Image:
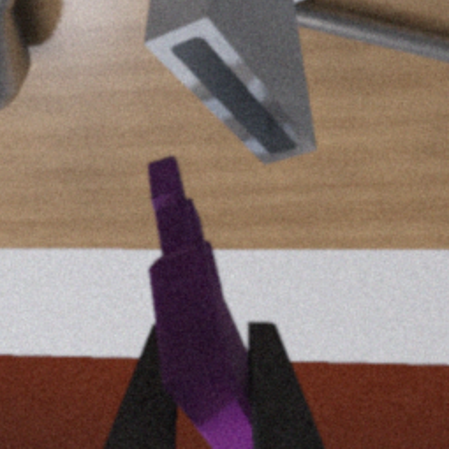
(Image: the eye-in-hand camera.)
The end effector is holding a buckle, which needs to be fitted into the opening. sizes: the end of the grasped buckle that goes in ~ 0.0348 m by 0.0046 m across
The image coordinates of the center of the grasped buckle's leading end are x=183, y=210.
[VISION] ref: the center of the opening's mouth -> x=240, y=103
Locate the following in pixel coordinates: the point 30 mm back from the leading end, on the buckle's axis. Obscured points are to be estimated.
x=223, y=406
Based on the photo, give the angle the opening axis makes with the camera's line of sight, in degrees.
54°
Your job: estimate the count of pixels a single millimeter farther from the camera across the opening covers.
3.5
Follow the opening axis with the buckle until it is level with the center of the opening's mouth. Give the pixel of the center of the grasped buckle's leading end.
x=185, y=153
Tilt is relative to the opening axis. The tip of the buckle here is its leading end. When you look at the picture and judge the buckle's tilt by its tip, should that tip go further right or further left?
The tip should go further right.
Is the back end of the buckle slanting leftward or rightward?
It slants rightward.
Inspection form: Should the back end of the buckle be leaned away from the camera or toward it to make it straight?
The back end should be leaned 7° away from the camera.
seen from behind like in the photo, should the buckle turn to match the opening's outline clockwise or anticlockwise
anticlockwise
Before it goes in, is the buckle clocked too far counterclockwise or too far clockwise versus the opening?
clockwise
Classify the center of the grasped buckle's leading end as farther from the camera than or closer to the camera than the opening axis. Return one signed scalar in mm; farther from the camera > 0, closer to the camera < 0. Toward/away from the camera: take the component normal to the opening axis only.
16.4
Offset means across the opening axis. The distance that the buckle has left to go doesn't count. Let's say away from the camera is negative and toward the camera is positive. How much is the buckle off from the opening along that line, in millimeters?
-16.4 mm
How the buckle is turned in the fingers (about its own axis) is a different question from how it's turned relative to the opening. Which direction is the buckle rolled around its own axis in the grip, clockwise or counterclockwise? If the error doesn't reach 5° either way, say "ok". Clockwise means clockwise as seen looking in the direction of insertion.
Counterclockwise
